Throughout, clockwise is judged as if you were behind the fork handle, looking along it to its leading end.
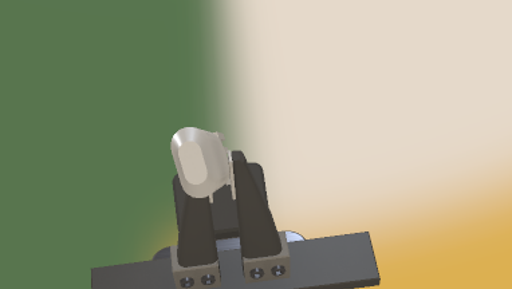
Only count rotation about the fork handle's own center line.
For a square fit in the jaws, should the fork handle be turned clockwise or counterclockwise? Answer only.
Counterclockwise
